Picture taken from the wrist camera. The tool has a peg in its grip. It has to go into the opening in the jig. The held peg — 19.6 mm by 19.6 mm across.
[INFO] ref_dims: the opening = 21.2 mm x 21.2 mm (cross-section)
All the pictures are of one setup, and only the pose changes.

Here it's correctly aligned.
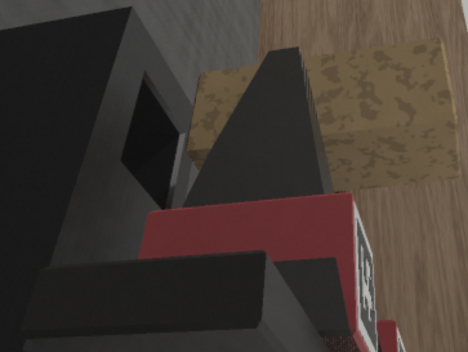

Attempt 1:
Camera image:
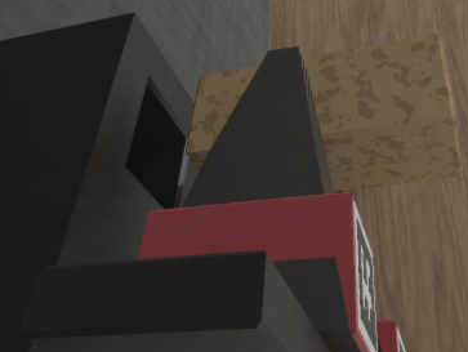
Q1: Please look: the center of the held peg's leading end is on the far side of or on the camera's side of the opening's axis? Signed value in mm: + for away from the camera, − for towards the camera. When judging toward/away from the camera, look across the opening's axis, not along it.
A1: 0.2

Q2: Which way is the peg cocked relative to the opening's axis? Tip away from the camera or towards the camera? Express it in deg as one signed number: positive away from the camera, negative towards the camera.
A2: 0

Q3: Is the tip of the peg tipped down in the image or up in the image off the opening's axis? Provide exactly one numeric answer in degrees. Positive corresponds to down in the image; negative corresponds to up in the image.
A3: 0

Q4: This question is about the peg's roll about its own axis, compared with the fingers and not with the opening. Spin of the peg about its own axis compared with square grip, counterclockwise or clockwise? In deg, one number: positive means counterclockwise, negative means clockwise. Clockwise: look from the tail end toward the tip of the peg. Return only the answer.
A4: 0

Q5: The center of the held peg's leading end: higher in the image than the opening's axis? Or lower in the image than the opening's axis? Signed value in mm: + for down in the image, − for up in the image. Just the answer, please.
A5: -0.5

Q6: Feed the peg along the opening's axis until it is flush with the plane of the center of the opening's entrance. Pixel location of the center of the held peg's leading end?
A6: [162, 147]

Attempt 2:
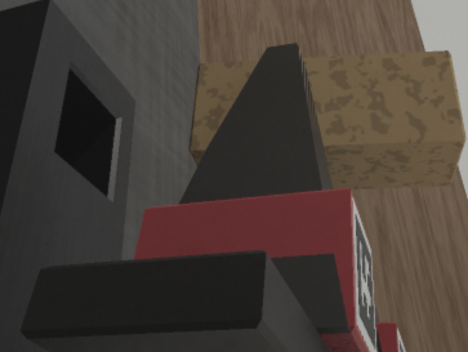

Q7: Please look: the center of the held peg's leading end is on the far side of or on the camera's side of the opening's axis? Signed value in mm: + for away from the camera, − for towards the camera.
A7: -3.5

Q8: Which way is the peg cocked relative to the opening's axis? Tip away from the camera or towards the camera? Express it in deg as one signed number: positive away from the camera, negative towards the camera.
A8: -4

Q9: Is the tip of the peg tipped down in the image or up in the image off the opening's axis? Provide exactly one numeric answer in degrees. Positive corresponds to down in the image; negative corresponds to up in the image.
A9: -10

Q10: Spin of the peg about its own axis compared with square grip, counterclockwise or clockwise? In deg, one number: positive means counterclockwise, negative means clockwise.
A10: 7

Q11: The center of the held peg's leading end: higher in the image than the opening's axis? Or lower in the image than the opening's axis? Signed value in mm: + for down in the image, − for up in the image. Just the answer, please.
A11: 4.8

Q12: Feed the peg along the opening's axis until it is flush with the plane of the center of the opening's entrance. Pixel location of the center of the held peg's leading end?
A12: [89, 155]

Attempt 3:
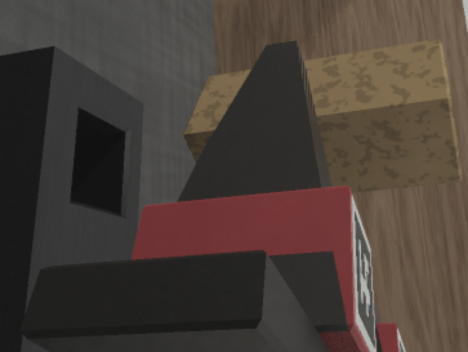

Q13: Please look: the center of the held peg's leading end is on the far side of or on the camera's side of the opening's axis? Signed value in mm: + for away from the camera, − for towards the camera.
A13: -7.3

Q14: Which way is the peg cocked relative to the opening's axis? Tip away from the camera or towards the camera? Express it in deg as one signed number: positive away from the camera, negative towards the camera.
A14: 1

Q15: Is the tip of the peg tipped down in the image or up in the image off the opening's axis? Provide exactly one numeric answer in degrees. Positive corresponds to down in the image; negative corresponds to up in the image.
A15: 0

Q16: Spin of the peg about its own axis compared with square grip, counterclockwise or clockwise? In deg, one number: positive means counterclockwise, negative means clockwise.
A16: -15

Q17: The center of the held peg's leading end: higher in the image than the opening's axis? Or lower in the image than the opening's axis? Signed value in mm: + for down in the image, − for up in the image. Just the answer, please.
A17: -1.8

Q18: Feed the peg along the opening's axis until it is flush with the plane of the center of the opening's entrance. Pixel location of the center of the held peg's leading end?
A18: [84, 156]

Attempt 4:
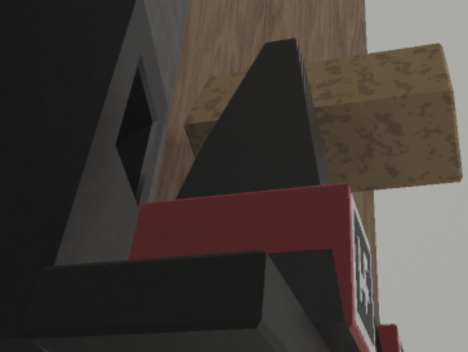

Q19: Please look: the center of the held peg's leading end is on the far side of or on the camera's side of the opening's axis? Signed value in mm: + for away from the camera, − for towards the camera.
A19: 1.6

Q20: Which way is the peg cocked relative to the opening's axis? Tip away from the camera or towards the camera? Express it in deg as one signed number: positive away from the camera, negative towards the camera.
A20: 13

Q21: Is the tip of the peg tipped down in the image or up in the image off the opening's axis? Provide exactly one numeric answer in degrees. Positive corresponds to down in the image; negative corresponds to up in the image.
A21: 9

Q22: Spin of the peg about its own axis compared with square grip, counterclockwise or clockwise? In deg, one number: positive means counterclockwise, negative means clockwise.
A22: -21

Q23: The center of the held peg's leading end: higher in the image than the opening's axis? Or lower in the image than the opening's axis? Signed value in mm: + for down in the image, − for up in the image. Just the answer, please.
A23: 1.1

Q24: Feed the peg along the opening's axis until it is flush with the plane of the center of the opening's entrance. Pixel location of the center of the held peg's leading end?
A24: [141, 136]

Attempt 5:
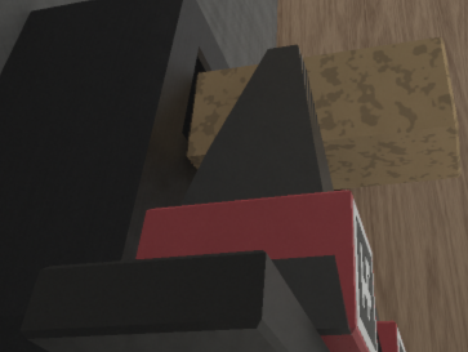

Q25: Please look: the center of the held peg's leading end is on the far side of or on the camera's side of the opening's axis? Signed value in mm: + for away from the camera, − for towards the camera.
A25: -3.1

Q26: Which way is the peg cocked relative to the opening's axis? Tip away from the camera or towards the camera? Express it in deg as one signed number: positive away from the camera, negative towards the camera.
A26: 0

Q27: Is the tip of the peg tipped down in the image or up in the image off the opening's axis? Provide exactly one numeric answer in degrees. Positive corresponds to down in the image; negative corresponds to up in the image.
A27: 0

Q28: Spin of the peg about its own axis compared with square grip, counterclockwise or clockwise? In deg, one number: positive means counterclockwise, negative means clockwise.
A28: 5

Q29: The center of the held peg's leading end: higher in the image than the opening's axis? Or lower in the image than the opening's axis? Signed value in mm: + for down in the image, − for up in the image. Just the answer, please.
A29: 3.6

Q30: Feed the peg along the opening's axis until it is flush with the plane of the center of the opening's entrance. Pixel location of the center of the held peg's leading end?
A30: [207, 138]

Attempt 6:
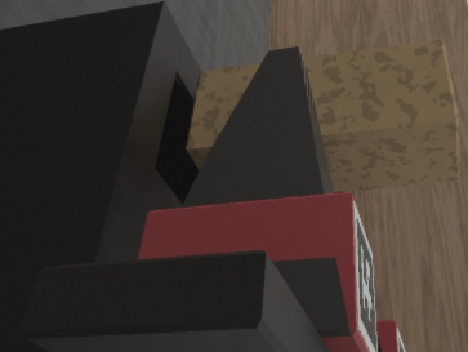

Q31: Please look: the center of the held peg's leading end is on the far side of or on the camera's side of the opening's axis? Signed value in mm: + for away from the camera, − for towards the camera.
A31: 6.1

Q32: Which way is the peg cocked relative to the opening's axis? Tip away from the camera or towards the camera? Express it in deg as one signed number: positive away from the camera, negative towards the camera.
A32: -1

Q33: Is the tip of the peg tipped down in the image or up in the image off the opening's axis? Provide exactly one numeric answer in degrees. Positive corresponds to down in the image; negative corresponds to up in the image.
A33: -1

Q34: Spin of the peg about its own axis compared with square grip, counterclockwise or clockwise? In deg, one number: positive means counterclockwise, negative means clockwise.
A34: 0

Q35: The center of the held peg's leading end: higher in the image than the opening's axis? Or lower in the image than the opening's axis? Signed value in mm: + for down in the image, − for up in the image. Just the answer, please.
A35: -2.2

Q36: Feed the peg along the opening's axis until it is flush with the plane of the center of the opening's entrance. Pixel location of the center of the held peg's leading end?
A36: [199, 138]
